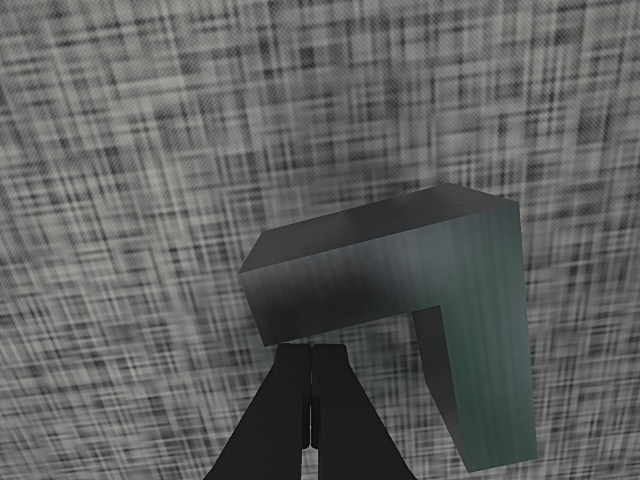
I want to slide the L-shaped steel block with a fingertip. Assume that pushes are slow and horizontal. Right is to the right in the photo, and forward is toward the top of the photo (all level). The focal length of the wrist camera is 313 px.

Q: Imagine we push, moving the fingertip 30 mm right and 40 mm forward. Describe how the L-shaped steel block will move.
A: It slides, and turns clockwise by about 15° (seen from above).

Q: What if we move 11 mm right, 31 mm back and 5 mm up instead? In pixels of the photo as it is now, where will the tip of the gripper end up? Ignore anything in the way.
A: (347, 461)
